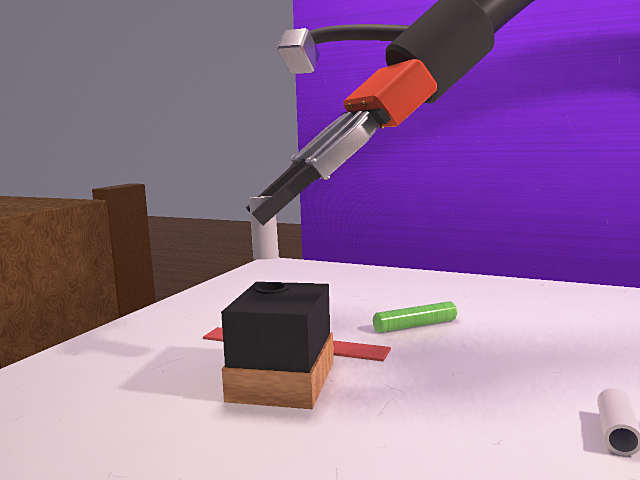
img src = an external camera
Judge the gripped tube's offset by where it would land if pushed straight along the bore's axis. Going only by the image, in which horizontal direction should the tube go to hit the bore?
Rightward

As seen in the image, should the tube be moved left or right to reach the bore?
Right

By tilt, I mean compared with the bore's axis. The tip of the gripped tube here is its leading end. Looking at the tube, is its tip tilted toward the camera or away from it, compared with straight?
toward
